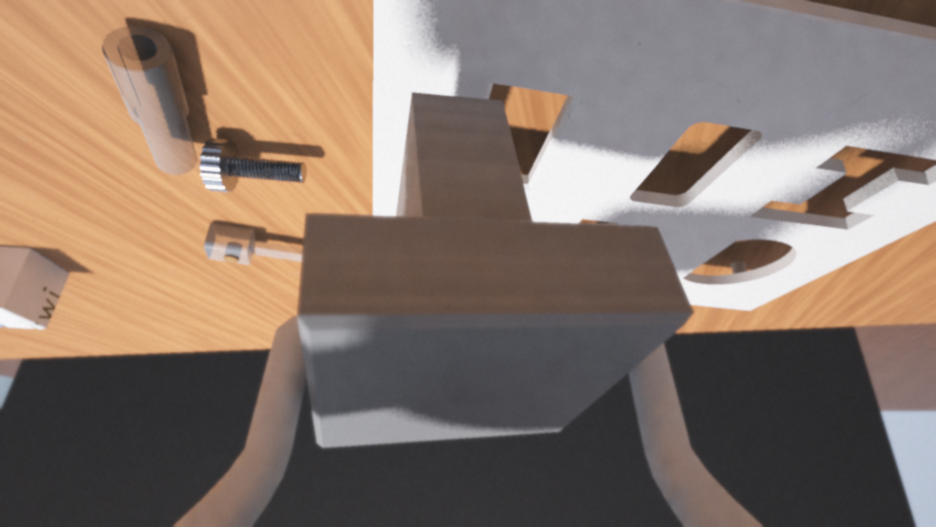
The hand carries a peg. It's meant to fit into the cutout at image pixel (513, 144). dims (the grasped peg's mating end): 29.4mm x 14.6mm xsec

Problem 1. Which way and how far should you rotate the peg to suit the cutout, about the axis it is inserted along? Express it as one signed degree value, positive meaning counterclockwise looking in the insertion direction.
+2.1°
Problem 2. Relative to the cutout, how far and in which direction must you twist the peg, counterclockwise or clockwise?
Twist it 2.1° counterclockwise.
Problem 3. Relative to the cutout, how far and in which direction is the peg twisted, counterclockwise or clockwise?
It's twisted 2.1° clockwise.
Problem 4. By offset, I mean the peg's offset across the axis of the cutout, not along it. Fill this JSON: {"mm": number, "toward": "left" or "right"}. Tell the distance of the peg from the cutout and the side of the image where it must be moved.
{"mm": 13.9, "toward": "right"}
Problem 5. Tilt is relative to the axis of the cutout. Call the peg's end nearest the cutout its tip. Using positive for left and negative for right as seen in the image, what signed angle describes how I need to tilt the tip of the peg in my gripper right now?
-9.1°
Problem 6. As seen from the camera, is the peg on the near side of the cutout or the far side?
near
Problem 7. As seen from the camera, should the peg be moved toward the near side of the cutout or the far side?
far
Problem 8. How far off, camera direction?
13.6 mm too close to the camera.
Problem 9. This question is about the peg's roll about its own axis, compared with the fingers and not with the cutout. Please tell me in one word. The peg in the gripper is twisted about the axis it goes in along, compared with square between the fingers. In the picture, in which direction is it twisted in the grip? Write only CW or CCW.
CW
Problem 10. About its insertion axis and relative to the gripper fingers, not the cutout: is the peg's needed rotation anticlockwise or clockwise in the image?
anticlockwise
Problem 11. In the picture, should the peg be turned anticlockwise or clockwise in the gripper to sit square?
anticlockwise
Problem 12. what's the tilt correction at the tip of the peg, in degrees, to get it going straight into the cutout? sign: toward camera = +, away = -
+8.8°
